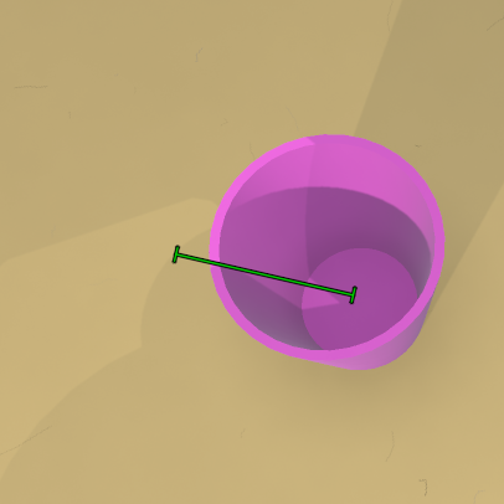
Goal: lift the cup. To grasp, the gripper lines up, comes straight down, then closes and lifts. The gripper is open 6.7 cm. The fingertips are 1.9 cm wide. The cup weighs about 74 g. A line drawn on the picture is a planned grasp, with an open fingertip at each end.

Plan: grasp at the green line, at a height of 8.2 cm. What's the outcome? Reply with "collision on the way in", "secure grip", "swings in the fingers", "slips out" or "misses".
secure grip
